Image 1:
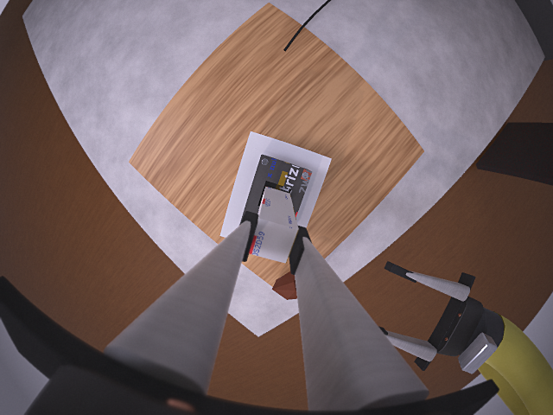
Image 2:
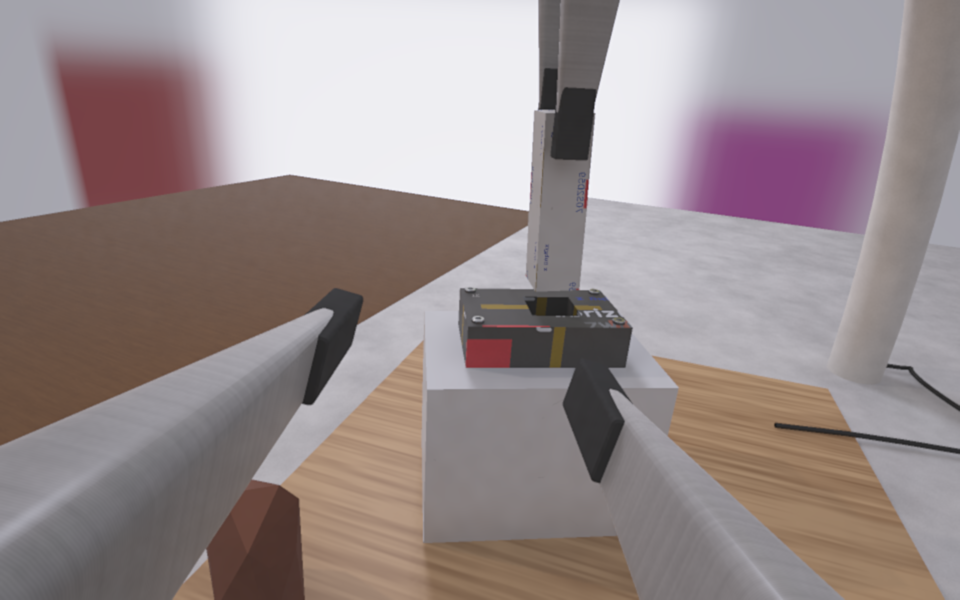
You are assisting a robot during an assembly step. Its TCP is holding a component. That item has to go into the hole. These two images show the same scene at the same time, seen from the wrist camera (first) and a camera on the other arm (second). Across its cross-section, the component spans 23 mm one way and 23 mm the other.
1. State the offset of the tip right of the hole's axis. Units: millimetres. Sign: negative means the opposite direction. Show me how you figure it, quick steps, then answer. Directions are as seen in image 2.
Tip at (551, 282), hole at (551, 306)
Gap along the axis ≈ 13.4 mm
Pushed straight in, it lands at (548, 306)
Its miss has a component of 2.2 px left
Scale that way ≈ 1.88 px/mm
Offset = 2.2 / 1.88 = 1.2 mm
So: -1.2
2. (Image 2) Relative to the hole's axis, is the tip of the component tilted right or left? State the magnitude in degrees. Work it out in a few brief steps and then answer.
Tip at (551, 282)
50 mm back along its center line: (558, 187)
If it were straight, that would be at (562, 187)
The difference has a component of 4.4 px left
At about 2.05 px/mm, that's 4.4 / 2.05 = 2.1 mm
Its back end leans asin(2.1 / 50) = 2° that way, so its tip points right
So: Right, 2°
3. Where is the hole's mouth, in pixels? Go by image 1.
(274, 197)
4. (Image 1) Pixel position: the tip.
(274, 201)
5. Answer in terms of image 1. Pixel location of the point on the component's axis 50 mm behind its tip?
(273, 220)
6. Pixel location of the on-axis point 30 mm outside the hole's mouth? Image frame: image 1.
(274, 204)
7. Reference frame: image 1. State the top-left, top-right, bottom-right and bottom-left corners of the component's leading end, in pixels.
(265, 186), (289, 193), (282, 216), (258, 209)
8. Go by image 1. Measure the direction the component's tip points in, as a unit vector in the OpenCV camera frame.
[0.00, -0.29, 0.96]
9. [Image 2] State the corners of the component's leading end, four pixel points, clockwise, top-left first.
(525, 275), (566, 274), (579, 289), (535, 291)
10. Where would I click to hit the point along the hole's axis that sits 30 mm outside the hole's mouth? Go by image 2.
(557, 252)
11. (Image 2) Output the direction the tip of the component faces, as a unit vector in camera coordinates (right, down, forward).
[-0.01, 0.92, 0.39]
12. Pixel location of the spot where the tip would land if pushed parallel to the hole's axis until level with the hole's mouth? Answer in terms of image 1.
(274, 198)
